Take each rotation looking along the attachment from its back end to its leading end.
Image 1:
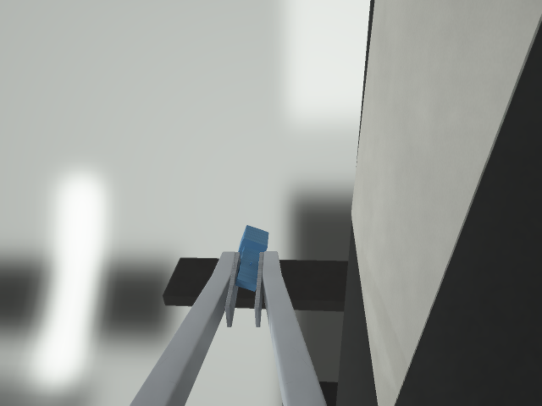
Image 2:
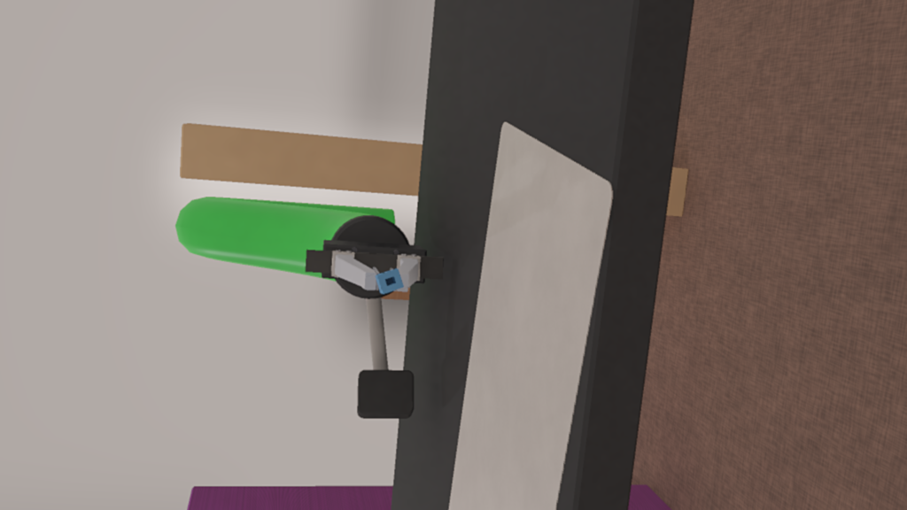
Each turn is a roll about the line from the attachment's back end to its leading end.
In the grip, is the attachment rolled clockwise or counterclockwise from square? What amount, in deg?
Clockwise, 21.2°
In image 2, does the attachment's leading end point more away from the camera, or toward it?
Toward
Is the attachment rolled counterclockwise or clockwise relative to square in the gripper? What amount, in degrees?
Clockwise, 21.2°
